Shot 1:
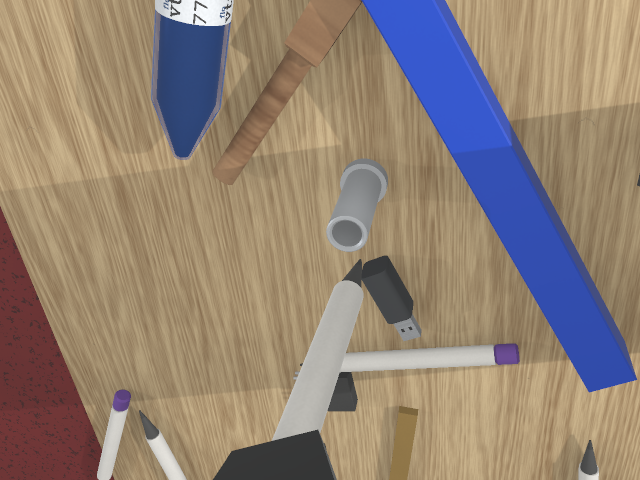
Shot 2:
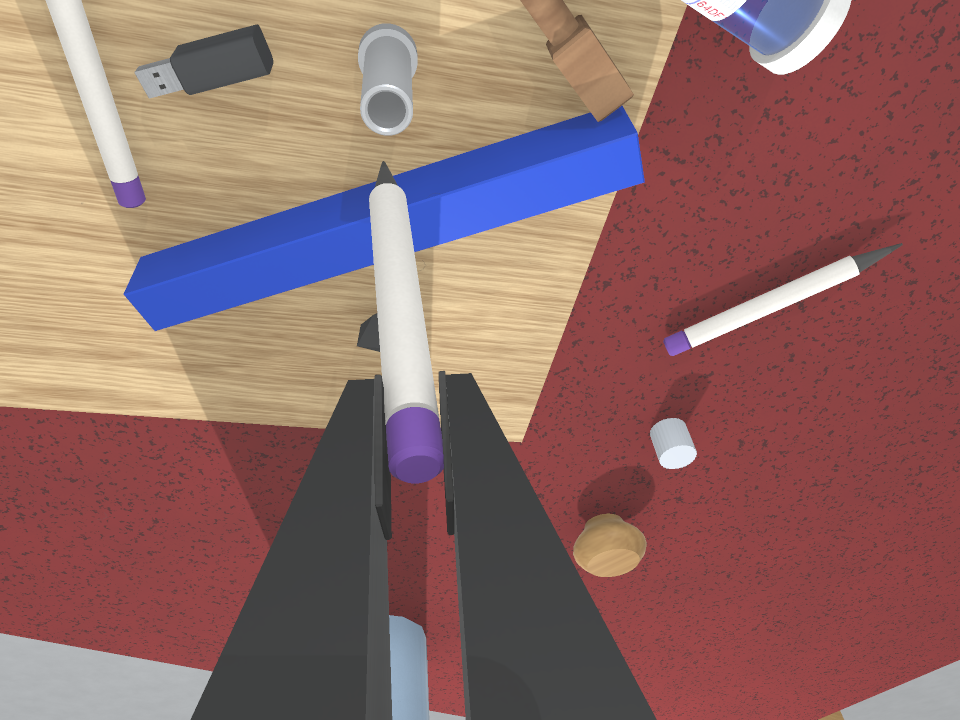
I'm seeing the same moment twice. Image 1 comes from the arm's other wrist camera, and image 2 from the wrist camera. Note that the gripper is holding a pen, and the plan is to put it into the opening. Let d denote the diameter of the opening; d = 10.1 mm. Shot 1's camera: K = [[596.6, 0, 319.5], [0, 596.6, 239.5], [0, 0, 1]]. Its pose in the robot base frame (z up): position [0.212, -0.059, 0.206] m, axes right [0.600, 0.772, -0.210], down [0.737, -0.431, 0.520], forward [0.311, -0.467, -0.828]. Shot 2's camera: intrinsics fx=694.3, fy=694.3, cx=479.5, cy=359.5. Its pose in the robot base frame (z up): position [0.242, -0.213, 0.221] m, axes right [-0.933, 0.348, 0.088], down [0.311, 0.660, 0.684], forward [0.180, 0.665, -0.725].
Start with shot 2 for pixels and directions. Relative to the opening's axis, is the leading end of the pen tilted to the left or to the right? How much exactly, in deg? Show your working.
Leading end at (383, 162)
50 mm back along its center line: (396, 278)
If it were straight, that would be at (380, 280)
The difference has a component of 16.0 px to the right
At about 4.99 px/mm, that's 16.0 / 4.99 = 3.2 mm
Its tail end leans asin(3.2 / 50) = 4° that way, so its leading end points to the left
Answer: left, 4 degrees
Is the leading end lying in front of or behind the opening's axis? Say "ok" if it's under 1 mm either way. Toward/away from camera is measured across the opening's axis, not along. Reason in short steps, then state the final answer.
Shot 2: leading end at (383, 162), opening at (386, 111)
Shot 1: leading end at (360, 260), opening at (346, 234)
Let g be the gap along the axis, d the offset away from shot 2's camera, and s the offset to the right in shot 2
s ≈ -0.5 mm
In shot 2 it looks 12.4 mm out along the axis: 0.4 g + 0.92 d = 12.4
In shot 1 it looks 6.1 mm out along the axis: 0.54 g - 0.36 d - 0.76 s = 6.1
Solving: g = 15.2 mm, d = 6.9 mm
Answer: behind
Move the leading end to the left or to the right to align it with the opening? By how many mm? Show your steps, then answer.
Leading end at (383, 162), opening at (386, 111)
Gap along the axis ≈ 15.1 mm
Pushed straight in, it lands at (384, 136)
Its miss has a component of 1.8 px to the left
Scale that way ≈ 3.79 px/mm
Offset = 1.8 / 3.79 = 0.5 mm
Answer: right, 0.5 mm
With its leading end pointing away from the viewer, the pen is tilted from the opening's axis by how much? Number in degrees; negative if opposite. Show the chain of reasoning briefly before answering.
If it were straight, the pen would be seen about 27° from end-on
It's seen about 27° from end-on
Its tail end leans 27 - 27 = 0°
Answer: 0
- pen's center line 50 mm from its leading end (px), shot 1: (321, 366)
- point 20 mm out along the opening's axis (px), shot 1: (335, 268)
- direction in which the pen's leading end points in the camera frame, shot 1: [0.24, -0.47, 0.85]
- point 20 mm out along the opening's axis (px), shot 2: (385, 146)
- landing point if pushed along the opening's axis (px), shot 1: (367, 234)
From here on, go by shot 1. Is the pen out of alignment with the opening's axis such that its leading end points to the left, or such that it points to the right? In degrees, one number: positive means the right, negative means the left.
2
